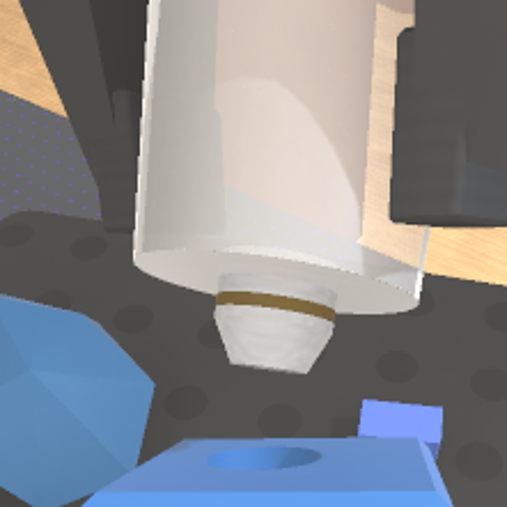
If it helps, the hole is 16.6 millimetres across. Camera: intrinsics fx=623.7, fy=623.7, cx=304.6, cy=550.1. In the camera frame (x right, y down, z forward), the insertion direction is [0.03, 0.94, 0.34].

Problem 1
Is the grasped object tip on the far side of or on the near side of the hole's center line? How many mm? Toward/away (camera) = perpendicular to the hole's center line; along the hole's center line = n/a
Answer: 1 mm to the near side
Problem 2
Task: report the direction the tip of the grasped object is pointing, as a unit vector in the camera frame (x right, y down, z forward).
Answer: [-0.13, 0.96, 0.24]
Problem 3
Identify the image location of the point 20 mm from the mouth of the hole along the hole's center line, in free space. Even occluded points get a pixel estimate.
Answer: (255,304)
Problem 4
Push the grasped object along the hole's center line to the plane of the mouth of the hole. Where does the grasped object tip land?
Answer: (273,458)
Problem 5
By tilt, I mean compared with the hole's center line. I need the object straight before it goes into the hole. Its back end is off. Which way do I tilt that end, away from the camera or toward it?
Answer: Toward the camera.
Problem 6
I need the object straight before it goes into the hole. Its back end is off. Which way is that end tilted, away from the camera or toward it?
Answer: Away from the camera.
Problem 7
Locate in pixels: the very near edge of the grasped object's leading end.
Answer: (269,367)
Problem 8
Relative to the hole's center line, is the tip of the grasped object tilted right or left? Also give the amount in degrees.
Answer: 10° left
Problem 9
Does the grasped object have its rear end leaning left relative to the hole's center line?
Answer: No
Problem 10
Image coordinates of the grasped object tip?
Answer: (269,368)
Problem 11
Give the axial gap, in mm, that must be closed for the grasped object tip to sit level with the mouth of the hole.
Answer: 12 mm
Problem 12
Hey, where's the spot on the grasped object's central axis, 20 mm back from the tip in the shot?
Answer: (287,203)
